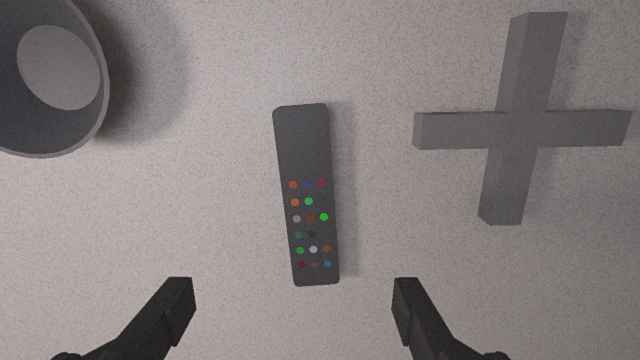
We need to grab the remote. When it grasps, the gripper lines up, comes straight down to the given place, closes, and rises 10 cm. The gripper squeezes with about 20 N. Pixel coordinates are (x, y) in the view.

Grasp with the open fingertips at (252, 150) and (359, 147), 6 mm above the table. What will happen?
It's held firmly, and lifts cleanly.
